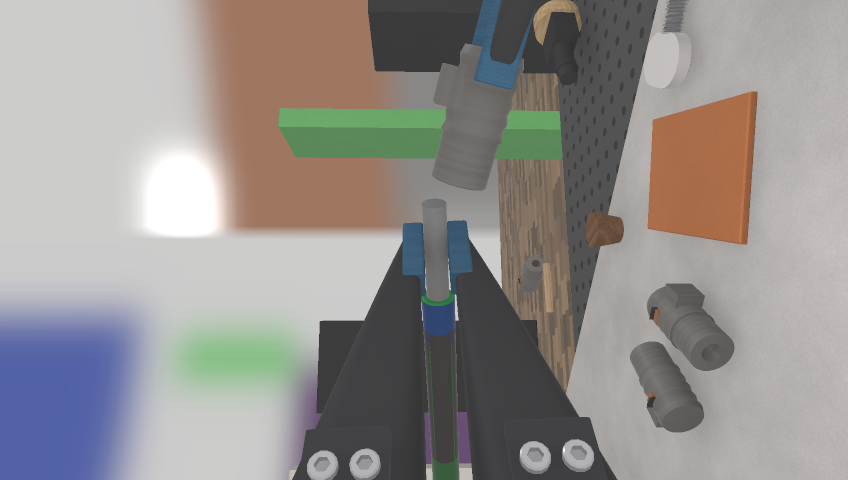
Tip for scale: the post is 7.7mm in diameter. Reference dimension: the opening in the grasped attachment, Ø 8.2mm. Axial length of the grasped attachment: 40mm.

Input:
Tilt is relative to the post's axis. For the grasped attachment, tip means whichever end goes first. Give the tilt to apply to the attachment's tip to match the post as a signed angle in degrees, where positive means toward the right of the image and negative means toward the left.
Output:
+17°
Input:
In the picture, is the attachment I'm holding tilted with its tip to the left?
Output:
Yes
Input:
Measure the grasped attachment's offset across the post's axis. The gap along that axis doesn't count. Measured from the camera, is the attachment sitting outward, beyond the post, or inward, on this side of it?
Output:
Outward
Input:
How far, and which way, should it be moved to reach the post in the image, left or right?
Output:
8 mm left
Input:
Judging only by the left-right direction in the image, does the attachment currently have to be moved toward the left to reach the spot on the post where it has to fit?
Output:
Yes
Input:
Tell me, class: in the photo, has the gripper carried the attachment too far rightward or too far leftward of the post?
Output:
It has carried it too far rightward.
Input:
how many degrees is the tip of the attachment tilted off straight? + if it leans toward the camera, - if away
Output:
+10°
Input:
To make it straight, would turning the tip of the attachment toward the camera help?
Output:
No
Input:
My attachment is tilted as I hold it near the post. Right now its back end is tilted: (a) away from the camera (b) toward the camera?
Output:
a
